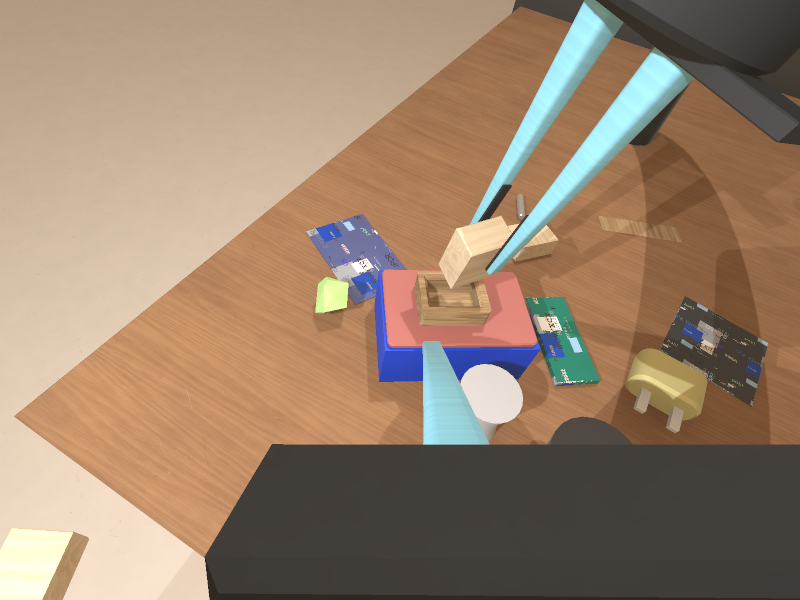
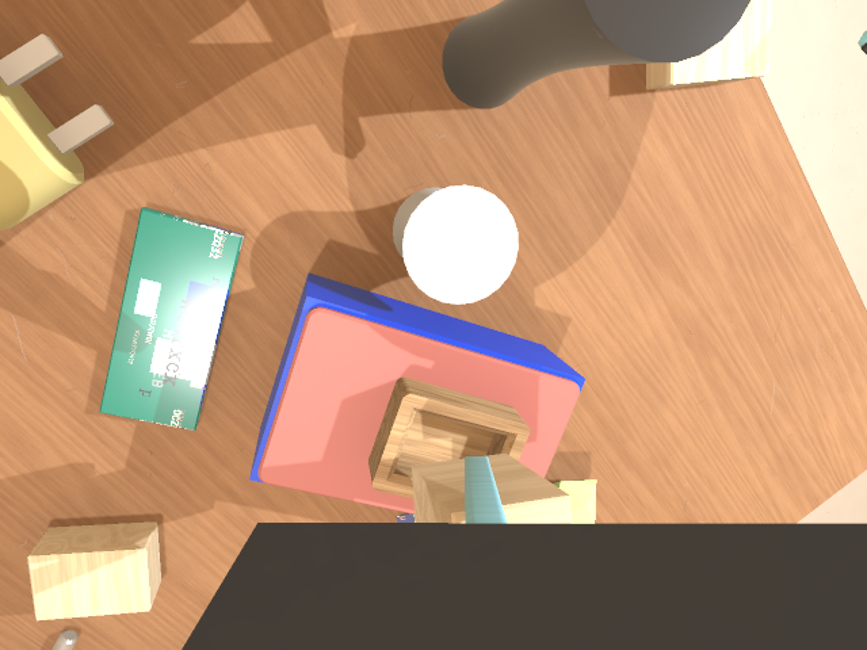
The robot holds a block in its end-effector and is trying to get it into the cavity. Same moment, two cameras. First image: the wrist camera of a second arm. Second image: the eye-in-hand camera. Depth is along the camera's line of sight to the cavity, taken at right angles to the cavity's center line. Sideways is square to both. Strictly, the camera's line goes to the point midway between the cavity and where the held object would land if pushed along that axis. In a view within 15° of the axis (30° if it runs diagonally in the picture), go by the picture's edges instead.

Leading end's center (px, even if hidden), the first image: (464, 270)
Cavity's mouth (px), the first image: (453, 291)
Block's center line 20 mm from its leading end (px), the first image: (475, 253)
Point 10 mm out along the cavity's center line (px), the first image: (457, 280)
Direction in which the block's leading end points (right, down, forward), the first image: [-0.16, 0.40, 0.90]
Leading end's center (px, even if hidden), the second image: (460, 489)
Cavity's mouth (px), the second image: (452, 457)
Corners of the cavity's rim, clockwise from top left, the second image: (416, 414), (509, 438), (485, 497), (394, 476)
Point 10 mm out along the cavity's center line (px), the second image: (460, 473)
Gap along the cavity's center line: 19.1 mm
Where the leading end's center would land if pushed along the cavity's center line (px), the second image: (446, 456)
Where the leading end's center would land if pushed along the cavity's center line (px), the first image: (457, 291)

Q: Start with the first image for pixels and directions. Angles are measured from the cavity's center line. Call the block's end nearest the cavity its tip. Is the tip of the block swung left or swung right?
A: It's swung left.

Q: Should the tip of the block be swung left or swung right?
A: It should be swung right.

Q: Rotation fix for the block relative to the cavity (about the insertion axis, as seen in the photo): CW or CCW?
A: CW

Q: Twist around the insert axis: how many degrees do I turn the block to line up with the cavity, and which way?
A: 20°, clockwise

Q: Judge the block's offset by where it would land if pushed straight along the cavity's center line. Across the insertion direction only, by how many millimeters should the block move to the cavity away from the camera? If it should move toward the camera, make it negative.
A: -1.0 mm

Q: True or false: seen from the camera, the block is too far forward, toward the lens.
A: False

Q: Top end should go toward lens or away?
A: away

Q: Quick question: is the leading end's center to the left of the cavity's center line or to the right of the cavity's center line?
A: Right

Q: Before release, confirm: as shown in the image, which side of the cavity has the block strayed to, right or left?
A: Right

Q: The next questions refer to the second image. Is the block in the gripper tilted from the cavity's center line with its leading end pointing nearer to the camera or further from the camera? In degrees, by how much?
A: 11 degrees further

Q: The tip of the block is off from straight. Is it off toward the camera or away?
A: away
